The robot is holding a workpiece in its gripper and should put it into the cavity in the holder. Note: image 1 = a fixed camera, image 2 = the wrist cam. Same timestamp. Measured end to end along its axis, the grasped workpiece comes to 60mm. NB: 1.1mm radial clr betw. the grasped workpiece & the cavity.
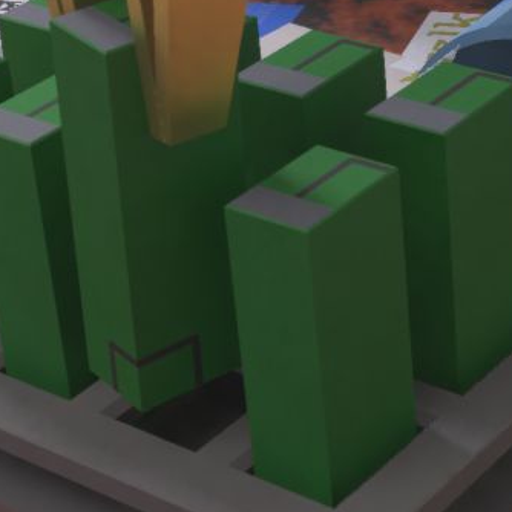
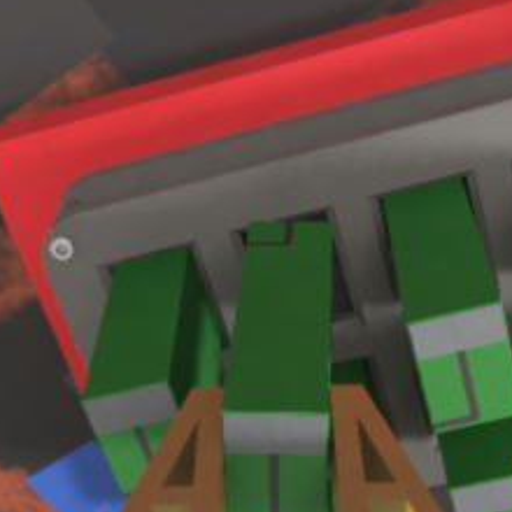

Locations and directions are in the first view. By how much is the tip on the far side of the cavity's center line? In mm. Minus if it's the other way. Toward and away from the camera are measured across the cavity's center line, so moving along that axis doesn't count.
-4.0
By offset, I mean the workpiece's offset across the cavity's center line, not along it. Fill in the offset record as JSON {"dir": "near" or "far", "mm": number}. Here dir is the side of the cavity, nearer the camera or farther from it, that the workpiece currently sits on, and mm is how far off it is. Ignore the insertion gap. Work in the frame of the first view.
{"dir": "near", "mm": 4.0}
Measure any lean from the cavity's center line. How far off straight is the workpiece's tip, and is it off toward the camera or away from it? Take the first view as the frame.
2°, away from the camera
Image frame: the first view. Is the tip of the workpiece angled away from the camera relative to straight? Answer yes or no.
yes
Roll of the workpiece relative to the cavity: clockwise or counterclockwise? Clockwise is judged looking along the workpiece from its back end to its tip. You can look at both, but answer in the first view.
Clockwise
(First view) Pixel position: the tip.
[173, 365]
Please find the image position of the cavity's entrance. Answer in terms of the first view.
[202, 389]
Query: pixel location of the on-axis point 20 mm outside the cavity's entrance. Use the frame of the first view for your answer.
[188, 281]
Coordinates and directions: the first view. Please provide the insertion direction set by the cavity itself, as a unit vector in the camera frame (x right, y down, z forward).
[0.07, 0.89, 0.45]
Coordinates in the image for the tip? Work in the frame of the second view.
[291, 273]
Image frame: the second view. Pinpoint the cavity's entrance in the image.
[299, 280]
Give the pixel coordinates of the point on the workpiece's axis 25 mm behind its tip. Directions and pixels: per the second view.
[285, 345]
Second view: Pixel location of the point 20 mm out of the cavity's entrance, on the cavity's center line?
[300, 333]
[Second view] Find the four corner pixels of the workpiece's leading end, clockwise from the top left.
[249, 220], [332, 221], [331, 324], [253, 323]
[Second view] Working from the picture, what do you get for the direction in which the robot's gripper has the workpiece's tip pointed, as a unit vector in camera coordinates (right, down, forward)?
[0.05, -0.54, 0.84]
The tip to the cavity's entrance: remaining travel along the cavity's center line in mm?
7.8 mm
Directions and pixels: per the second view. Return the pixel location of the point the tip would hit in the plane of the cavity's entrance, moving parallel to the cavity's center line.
[291, 254]
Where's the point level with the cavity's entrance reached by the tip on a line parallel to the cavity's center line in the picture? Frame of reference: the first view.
[179, 407]
